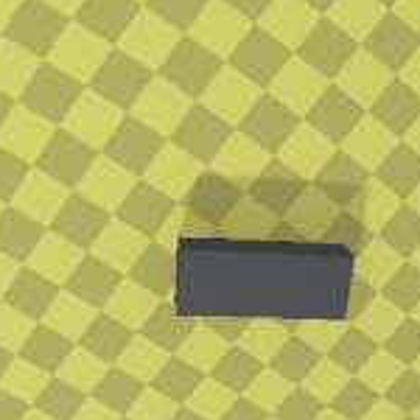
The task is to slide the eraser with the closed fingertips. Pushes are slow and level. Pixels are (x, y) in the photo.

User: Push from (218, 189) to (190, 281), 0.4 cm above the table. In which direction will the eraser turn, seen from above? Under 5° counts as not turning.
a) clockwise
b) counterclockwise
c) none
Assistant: b
